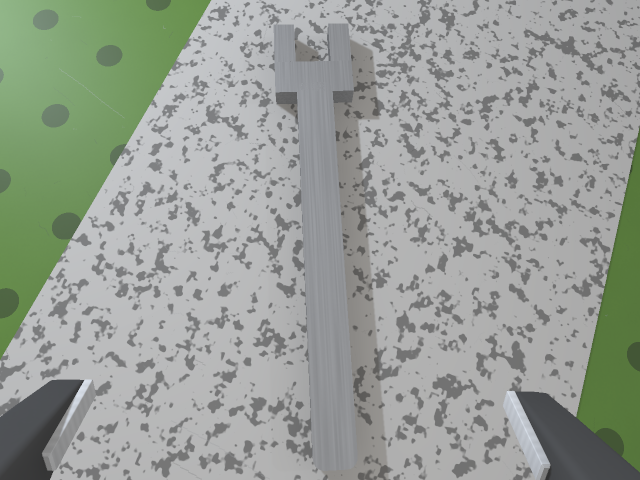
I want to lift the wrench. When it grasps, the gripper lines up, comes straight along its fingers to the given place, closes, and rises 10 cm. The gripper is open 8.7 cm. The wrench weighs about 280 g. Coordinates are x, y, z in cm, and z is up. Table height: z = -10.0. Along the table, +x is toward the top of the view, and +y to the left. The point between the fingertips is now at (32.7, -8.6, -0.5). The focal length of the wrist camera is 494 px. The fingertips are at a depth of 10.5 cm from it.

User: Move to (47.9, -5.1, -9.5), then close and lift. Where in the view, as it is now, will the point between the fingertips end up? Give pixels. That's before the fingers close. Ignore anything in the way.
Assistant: (231, 62)

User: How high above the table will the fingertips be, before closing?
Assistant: 0.5 cm

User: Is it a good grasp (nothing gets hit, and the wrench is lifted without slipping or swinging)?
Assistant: No

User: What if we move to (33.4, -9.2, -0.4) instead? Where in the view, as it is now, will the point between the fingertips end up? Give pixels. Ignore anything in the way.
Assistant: (330, 356)

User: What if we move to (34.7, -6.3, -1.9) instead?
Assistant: (211, 311)

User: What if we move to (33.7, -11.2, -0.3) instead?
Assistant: (422, 343)
